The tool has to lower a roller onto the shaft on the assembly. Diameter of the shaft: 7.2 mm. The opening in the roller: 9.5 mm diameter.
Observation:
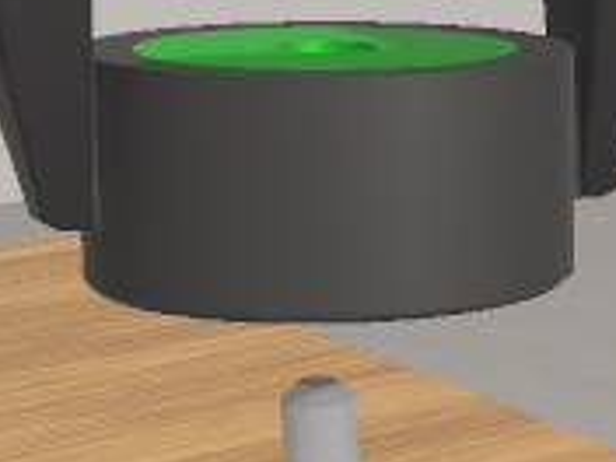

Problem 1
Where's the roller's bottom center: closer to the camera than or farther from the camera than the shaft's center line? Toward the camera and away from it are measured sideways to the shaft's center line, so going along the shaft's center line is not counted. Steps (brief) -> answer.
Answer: Bottom at [332, 275], shaft at [316, 380]
Gap along the axis ≈ 11.8 mm
Pushed straight on, it lands at [339, 396]
Its miss has a component of 17.6 px closer to the camera
Scale that way ≈ 2.9 px/mm
Offset = 17.6 / 2.9 = 6.1 mm
=> Closer
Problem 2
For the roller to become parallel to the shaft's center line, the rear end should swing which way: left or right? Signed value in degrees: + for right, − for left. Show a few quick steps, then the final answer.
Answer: Bottom at [332, 275]
20 mm back along its center line: [328, 62]
If it were straight, that would be at [320, 64]
The difference has a component of 8.3 px right
At about 11.08 px/mm, that's 8.3 / 11.08 = 0.7 mm
Its rear end leans asin(0.7 / 20) = 2° that way, so its bottom points left
=> -2
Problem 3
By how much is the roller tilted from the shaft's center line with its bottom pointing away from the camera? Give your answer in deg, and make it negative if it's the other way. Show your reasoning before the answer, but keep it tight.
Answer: If it were straight, the roller would be seen about 76° from end-on
It's seen about 79° from end-on
Its rear end leans 79 - 76 = 3° farther from the camera, so its bottom points closer to the camera
=> -3
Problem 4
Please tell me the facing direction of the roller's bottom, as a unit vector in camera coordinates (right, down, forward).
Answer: [-0.02, 0.98, 0.20]
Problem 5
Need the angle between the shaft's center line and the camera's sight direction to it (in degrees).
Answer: 74 degrees
